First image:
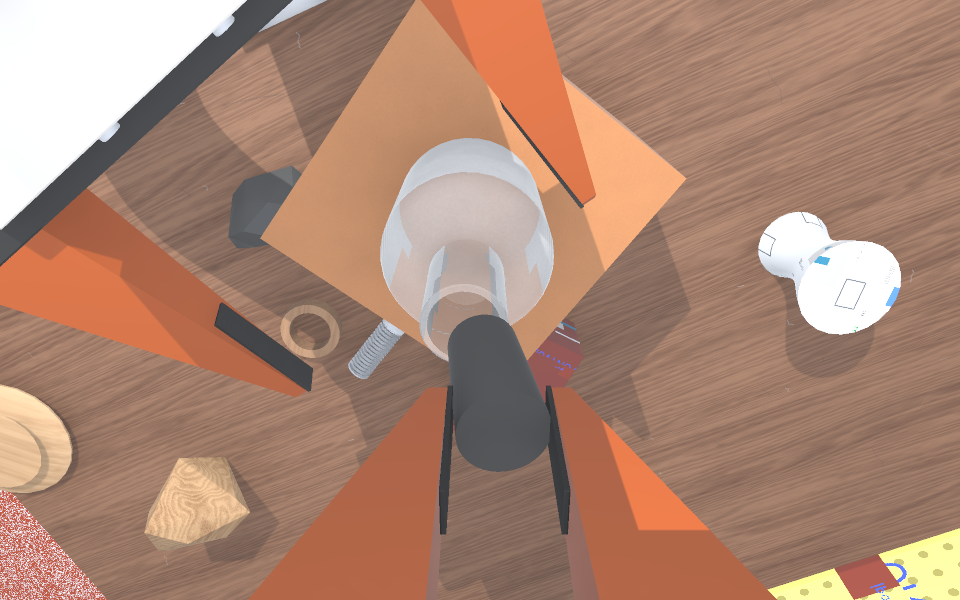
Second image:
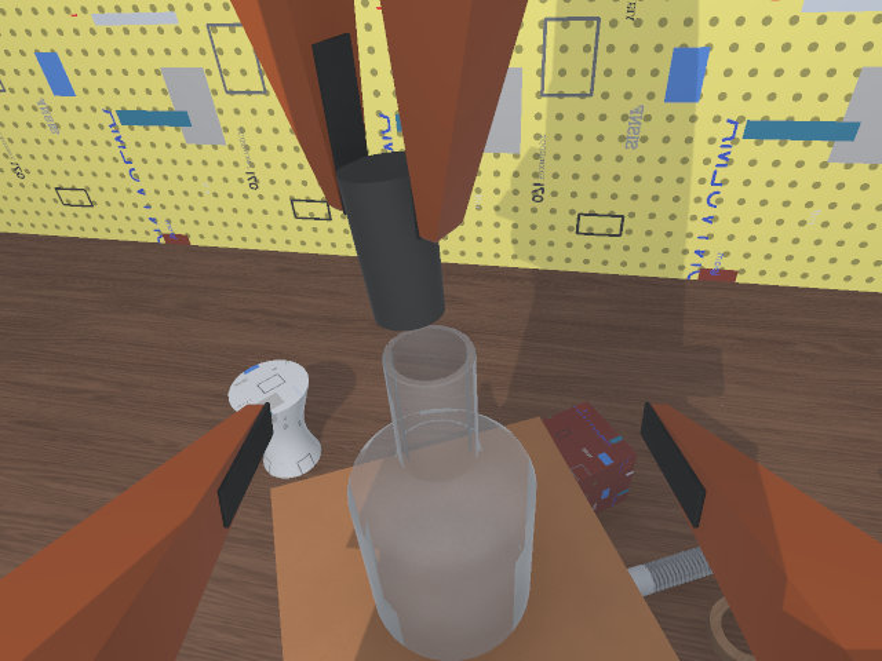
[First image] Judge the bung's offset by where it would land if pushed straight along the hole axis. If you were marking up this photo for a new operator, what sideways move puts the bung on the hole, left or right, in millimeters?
Left, 4.8 mm
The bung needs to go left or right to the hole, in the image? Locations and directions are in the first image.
Left
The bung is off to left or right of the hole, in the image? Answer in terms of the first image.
Right
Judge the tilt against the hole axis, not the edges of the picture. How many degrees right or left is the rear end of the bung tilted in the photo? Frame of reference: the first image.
7° right.
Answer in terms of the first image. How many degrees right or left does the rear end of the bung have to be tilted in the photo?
7° left.
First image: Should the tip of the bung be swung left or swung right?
It should be swung right.
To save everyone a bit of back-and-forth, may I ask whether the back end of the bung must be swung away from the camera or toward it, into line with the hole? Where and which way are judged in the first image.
Toward
